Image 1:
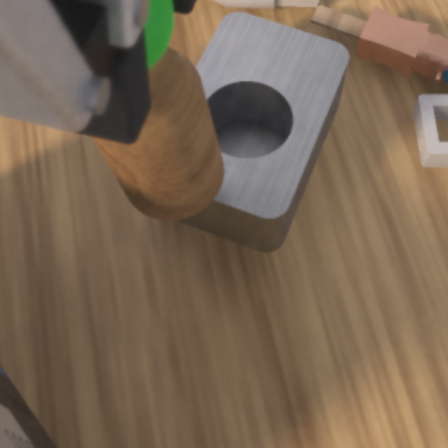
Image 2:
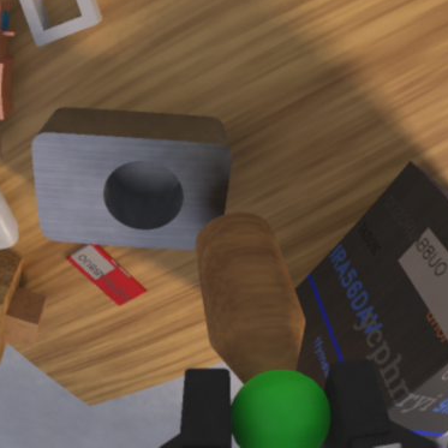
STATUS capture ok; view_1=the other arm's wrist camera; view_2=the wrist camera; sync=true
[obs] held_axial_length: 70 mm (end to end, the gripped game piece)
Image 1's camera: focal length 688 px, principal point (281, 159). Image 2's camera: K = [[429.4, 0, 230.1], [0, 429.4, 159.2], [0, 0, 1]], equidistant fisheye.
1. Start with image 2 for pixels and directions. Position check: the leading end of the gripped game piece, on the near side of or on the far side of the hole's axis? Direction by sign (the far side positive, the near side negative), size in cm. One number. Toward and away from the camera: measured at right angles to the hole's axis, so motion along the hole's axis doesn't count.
1.09
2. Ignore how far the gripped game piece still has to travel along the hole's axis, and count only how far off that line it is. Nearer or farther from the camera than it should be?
farther
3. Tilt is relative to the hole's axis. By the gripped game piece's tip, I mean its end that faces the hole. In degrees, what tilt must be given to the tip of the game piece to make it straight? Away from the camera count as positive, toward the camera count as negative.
+5°
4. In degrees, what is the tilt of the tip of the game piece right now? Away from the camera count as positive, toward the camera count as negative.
-5°
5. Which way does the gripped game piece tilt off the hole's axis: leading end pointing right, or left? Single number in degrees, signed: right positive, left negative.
-3
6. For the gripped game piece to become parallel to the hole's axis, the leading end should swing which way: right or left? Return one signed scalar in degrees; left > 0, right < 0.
-3
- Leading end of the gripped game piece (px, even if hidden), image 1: (174, 174)
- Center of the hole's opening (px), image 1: (247, 118)
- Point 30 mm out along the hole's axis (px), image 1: (248, 49)
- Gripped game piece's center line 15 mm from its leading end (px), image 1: (161, 144)
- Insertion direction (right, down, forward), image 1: [-0.05, 0.50, 0.87]
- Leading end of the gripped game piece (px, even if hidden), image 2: (234, 242)
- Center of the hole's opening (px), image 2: (143, 196)
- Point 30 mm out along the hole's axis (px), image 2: (136, 256)
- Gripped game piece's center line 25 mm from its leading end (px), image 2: (250, 304)
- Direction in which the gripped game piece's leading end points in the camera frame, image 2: [-0.16, -0.52, 0.84]
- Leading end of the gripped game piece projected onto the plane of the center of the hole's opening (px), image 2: (230, 221)
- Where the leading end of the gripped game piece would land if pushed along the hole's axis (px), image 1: (177, 195)
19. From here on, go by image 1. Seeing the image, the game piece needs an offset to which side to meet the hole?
The right
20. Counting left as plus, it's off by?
19.9 mm
